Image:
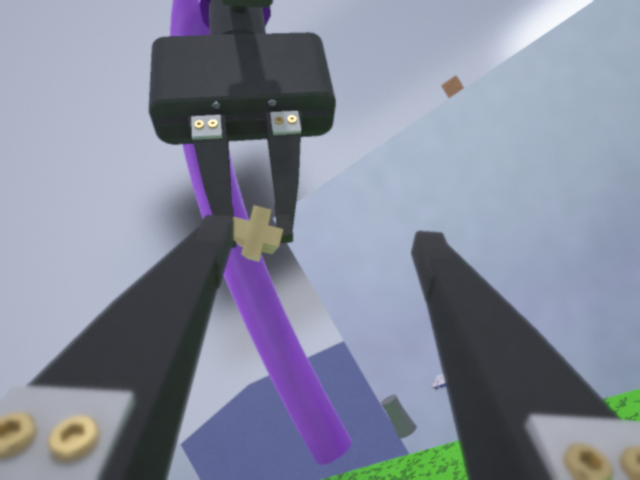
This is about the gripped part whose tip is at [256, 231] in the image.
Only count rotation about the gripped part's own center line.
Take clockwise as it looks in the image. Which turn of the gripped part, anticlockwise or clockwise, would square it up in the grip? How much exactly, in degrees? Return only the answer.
anticlockwise, 19 degrees
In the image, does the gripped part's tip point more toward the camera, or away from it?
toward
